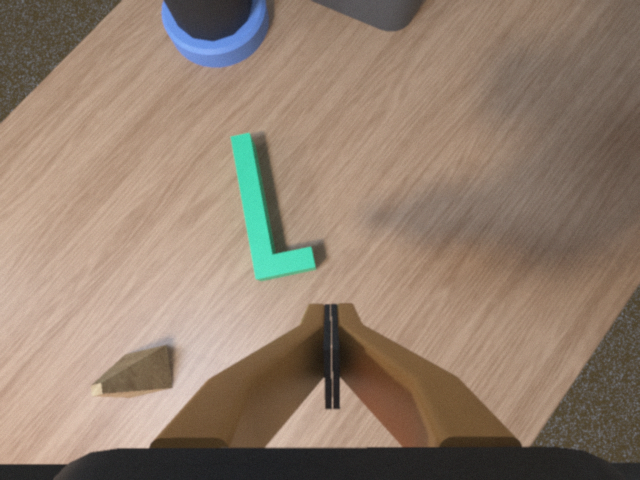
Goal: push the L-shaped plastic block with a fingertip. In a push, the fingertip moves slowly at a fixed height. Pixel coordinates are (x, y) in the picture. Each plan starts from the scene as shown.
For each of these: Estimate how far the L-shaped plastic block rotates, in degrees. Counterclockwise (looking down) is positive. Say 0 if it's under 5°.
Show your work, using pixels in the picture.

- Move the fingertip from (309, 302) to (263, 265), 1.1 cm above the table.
Center of mass: (263, 218)
Looking along the push, its line passes 2.8 cm left of the center of mass.
Pushing on the left turns it clockwise.
Answer: -12

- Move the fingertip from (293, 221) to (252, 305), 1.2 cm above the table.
Center of mass: (263, 218)
Looking along the push, its line passes 2.3 cm left of the center of mass.
Pushing on the left turns it clockwise.
Answer: -31
